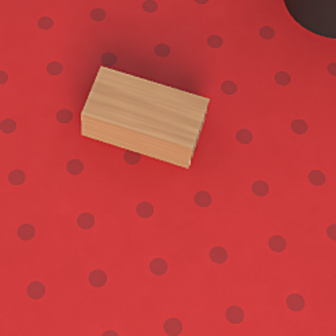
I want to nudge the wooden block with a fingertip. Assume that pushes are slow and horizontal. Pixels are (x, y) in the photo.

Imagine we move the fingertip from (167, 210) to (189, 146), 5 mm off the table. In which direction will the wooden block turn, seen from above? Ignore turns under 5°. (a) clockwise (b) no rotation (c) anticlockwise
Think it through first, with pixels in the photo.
In the photo, it goes mostly up.
The center of mass is at (144, 117).
The push's line passes right of the center of mass.
Pushing up, right of the center of mass, turns it counterclockwise.
Answer: c
